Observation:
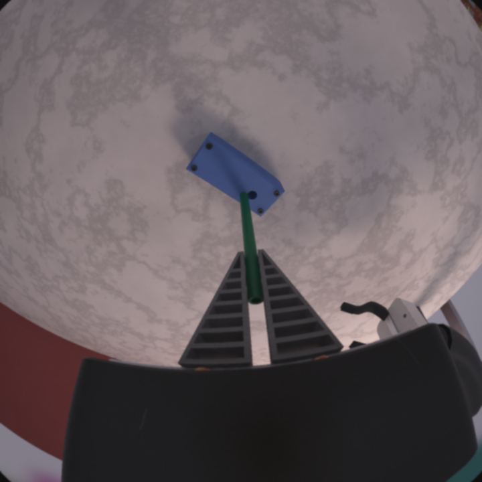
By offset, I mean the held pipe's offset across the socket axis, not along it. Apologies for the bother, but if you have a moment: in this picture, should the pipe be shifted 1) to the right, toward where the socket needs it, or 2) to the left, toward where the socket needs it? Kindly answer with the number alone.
1

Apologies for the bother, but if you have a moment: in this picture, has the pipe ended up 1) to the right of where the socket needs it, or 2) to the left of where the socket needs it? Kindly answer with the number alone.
2

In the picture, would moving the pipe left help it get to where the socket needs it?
No
